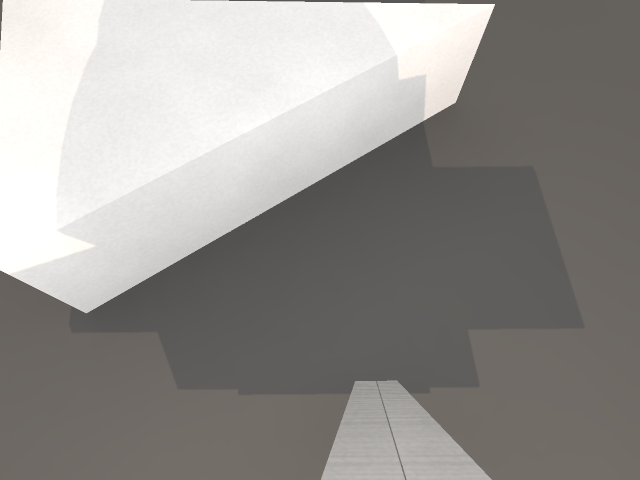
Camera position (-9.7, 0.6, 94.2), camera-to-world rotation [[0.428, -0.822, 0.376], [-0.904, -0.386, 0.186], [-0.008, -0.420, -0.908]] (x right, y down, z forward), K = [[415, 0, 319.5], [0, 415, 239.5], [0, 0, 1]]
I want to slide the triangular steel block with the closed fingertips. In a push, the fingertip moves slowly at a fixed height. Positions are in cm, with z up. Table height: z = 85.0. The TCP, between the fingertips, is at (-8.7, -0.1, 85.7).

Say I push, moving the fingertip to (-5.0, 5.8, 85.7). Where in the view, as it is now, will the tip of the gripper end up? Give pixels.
(215, 148)

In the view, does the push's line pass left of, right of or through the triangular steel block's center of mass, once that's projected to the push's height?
Through it

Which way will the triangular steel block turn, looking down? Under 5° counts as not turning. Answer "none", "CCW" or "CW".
none

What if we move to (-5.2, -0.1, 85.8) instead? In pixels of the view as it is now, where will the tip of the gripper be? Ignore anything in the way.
(434, 244)
